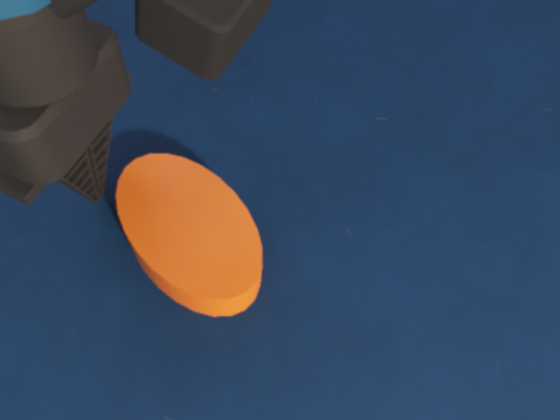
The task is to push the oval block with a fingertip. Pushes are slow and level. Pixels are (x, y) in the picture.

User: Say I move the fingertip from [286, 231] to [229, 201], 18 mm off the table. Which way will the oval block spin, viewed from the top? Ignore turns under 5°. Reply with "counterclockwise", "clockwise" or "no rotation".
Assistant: counterclockwise
